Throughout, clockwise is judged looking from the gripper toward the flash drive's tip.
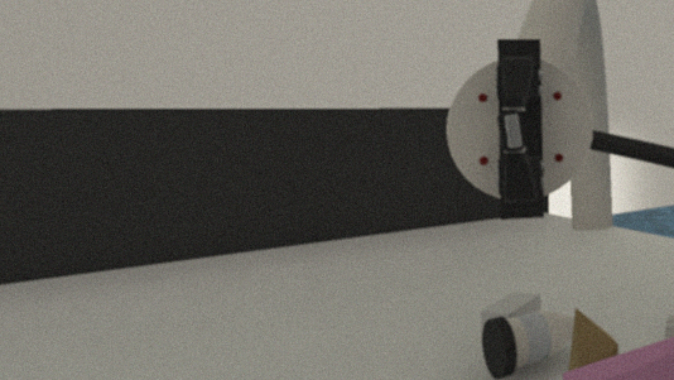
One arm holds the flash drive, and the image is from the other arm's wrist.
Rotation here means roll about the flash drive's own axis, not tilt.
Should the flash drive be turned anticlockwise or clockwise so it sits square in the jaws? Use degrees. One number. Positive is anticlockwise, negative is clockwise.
7.0
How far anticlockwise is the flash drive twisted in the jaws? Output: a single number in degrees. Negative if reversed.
-7.0
